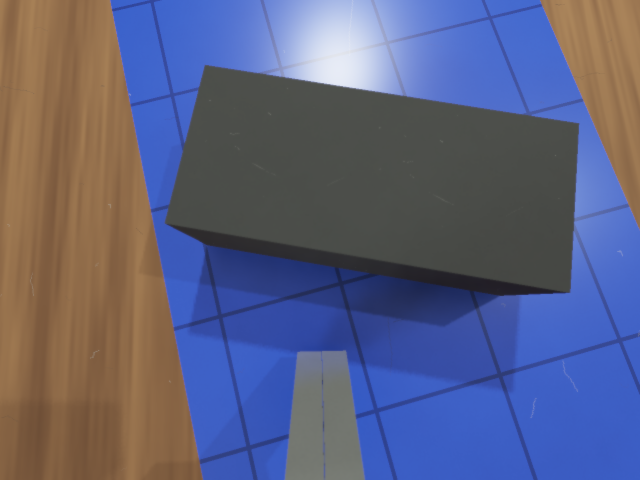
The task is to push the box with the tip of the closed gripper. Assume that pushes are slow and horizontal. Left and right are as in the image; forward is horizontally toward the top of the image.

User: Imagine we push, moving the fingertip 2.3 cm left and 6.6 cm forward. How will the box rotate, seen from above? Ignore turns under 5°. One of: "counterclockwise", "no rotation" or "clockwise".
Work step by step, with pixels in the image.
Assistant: The push goes from [322, 360] to [266, 198].
In the image, it goes mostly up.
The center of mass is at [368, 192]. Projected to the push's height, it's at [364, 201].
The push's line passes left of the center of mass.
Pushing up, left of the center of mass, turns it clockwise.
Answer: clockwise
